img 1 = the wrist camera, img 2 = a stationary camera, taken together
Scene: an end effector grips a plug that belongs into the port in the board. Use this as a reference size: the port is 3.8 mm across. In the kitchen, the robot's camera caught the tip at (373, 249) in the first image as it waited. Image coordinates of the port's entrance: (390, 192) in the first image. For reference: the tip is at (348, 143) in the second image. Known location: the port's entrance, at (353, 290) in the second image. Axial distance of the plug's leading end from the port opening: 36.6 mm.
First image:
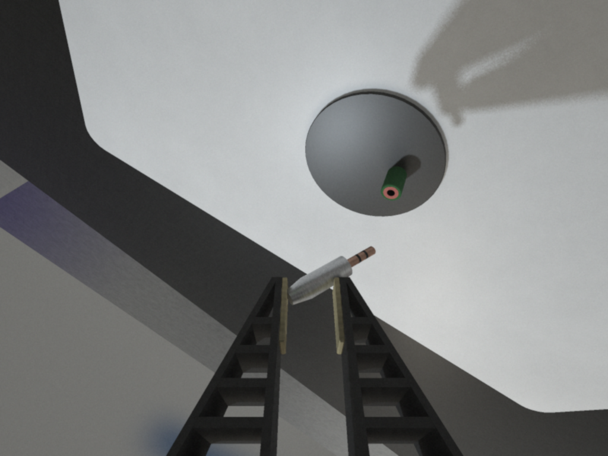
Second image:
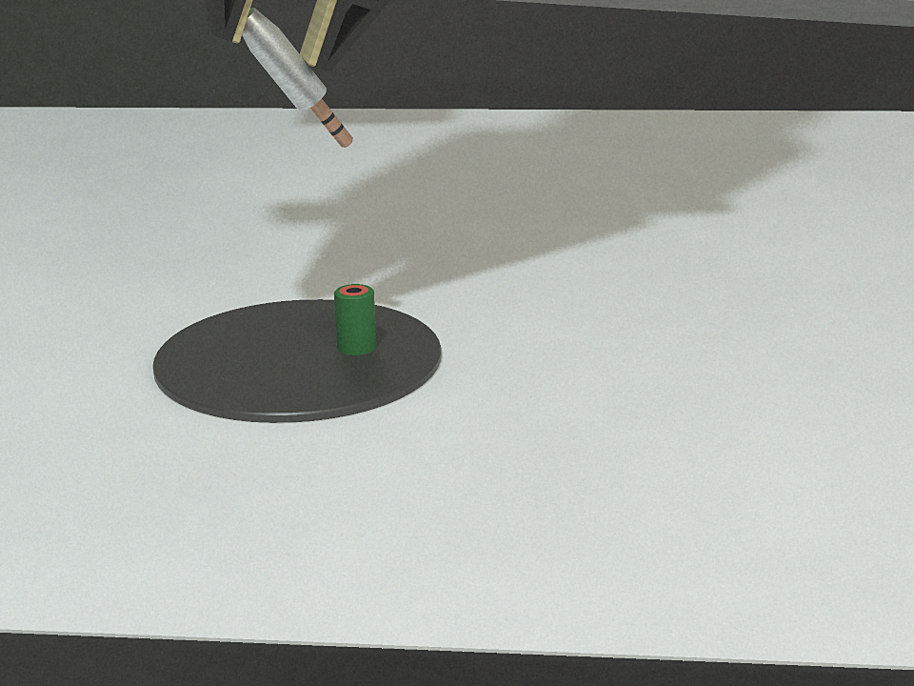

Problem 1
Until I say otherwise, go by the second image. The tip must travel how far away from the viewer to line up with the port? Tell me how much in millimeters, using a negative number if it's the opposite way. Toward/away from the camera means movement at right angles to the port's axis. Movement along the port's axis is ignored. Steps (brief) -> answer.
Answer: The second image: tip at (348, 143), port at (353, 290)
The first image: tip at (373, 249), port at (390, 192)
Let g be the gap along the axis, d the offset away from the second image's camera, and s the offset to the right in the second image
s ≈ 0.5 mm
In the second image it looks 34.2 mm out along the axis: 0.93 g + 0.36 d = 34.2
In the first image it looks 22.8 mm out along the axis: 0.62 g - 0.77 d + 0.14 s = 22.8
Solving: g = 36.7 mm, d = 0.1 mm
Answer: -0.1
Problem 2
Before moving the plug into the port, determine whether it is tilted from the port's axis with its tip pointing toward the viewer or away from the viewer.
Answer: away
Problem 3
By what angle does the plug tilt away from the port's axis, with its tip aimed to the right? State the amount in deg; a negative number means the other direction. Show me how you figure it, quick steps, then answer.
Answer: Tip at (348, 143)
30 mm back along its center line: (269, 45)
If it were straight, that would be at (341, 15)
The difference has a component of 73.4 px to the left
At about 4.45 px/mm, that's 73.4 / 4.45 = 16.5 mm
Its back end leans asin(16.5 / 30) = 33° that way, so its tip points to the right
Answer: +33
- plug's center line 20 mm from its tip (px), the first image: (332, 273)
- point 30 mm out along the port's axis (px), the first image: (376, 237)
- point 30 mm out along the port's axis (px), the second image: (347, 171)
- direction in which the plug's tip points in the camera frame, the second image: [0.56, 0.67, 0.48]
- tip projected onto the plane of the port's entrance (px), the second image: (355, 290)
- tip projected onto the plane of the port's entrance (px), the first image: (391, 193)
